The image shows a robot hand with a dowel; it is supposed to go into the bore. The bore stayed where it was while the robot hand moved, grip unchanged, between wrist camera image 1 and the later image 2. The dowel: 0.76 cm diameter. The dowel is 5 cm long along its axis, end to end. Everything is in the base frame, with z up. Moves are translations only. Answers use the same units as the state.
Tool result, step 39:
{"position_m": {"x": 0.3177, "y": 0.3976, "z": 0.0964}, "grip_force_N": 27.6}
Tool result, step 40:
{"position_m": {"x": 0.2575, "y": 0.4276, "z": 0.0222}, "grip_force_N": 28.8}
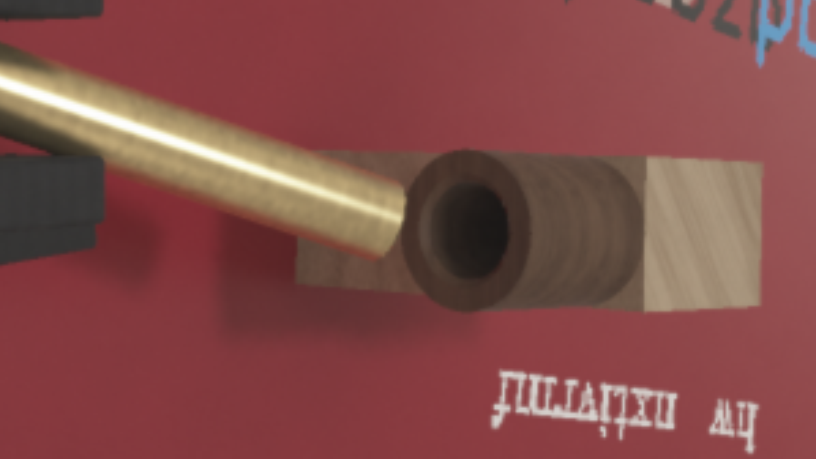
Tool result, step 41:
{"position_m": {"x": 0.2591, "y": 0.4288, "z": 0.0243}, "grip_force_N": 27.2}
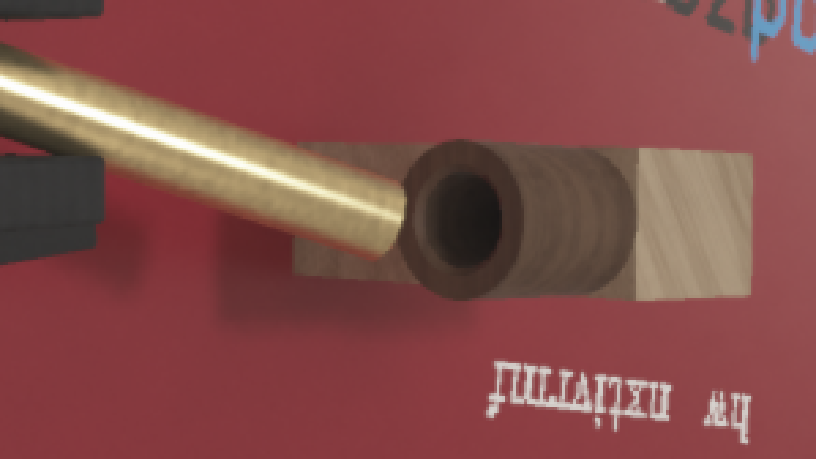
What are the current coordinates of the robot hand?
{"x": 0.2591, "y": 0.4288, "z": 0.0243}
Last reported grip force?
27.2 N
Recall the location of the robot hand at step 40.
{"x": 0.2575, "y": 0.4276, "z": 0.0222}
